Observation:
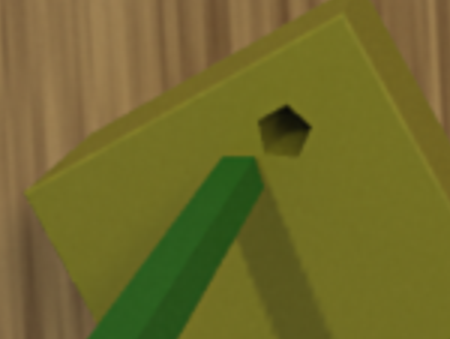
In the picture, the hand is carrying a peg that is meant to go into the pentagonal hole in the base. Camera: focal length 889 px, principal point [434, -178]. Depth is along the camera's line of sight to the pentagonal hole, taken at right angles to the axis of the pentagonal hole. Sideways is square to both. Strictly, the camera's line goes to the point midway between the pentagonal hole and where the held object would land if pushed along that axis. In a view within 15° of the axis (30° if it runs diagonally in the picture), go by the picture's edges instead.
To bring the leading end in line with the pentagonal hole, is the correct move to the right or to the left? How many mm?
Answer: Right, 2.6 mm
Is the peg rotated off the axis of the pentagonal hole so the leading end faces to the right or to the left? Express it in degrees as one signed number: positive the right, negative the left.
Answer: 1
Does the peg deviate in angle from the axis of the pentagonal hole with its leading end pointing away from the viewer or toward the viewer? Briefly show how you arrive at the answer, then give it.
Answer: If it were straight, the peg would be seen about 25° from end-on
It's seen about 27° from end-on
Its rear end leans 27 - 25 = 2° away from the viewer, so its leading end points toward the viewer
So: Toward
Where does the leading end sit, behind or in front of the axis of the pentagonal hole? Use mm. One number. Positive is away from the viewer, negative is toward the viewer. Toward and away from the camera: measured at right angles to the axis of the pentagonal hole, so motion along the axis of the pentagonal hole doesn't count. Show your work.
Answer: Leading end at [239, 176], pentagonal hole at [283, 132]
Gap along the axis ≈ 0.3 mm
Pushed straight in, it lands at [240, 176]
Its miss has a component of 59.5 px away from the viewer
Scale that way ≈ 6.55 px/mm
Offset = 59.5 / 6.55 = 9.1 mm
So: 9.1
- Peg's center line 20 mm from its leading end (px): [197, 241]
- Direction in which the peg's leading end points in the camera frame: [0.05, -0.02, 1.00]
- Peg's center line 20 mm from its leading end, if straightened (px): [203, 238]
